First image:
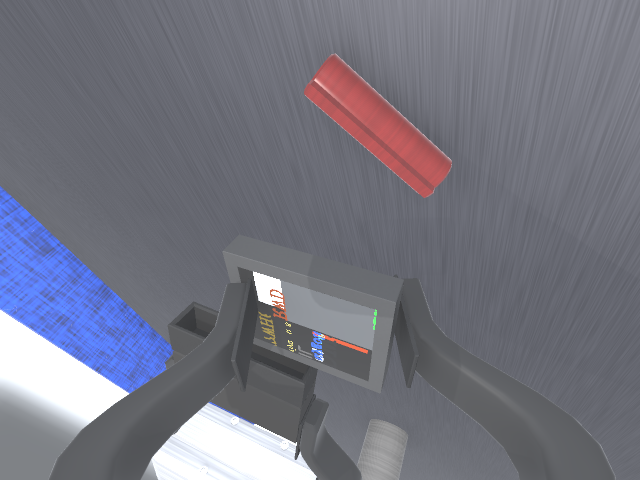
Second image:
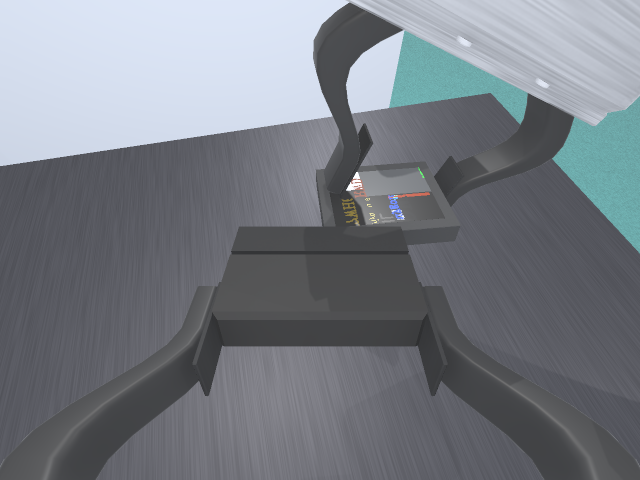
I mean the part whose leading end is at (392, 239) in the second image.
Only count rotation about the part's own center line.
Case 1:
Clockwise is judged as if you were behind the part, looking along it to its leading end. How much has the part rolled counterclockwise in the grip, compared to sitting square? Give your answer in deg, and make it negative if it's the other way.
-24.6

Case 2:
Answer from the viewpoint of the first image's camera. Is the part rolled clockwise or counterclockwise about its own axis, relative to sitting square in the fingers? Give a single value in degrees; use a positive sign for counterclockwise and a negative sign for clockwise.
-24.6

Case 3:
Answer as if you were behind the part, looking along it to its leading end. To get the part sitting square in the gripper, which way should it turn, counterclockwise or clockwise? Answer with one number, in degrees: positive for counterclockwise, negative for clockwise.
24.6
